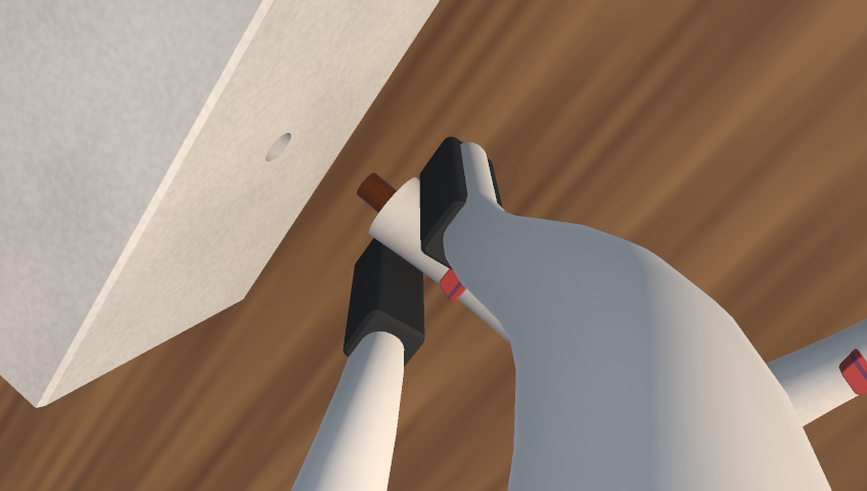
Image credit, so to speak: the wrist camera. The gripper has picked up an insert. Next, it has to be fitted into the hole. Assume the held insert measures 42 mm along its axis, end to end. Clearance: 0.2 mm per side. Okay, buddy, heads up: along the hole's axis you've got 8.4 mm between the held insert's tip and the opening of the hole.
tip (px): (365, 183)
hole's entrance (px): (278, 147)
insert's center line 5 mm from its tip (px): (393, 206)
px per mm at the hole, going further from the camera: 2.8
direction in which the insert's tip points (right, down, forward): [-0.76, -0.64, 0.11]
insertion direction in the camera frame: [-0.76, -0.64, 0.11]
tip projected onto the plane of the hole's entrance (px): (319, 145)
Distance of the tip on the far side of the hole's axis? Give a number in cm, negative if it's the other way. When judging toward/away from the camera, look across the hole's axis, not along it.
1.23
